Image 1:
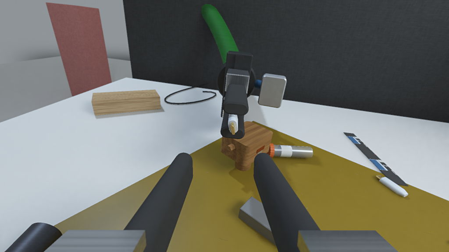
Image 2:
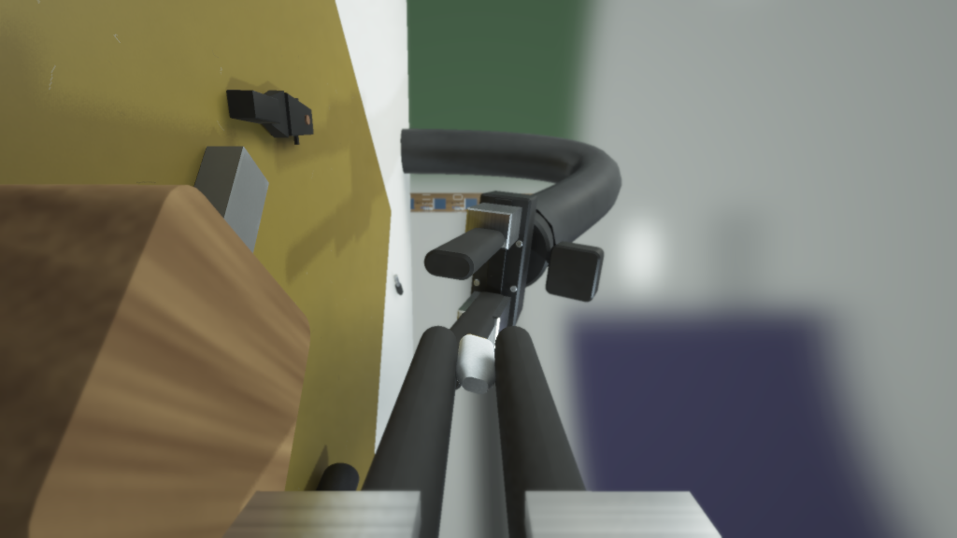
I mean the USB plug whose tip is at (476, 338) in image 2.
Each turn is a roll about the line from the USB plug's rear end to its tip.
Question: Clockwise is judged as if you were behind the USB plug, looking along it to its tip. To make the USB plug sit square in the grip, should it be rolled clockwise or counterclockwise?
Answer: counterclockwise

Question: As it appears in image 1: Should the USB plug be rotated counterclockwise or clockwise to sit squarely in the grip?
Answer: clockwise

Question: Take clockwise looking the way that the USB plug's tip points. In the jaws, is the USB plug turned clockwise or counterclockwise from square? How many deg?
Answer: 17° clockwise

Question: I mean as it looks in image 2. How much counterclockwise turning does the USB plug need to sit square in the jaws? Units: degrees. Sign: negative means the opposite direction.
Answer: +17
